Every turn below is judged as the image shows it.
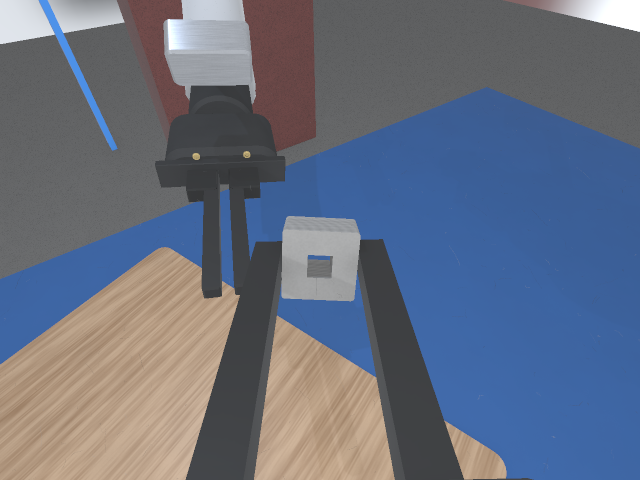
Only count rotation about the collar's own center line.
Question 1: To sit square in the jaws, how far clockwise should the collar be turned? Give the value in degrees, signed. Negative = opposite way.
-4.1
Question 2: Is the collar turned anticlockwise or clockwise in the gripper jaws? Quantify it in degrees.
4.1 degrees clockwise
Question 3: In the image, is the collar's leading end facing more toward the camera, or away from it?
Away
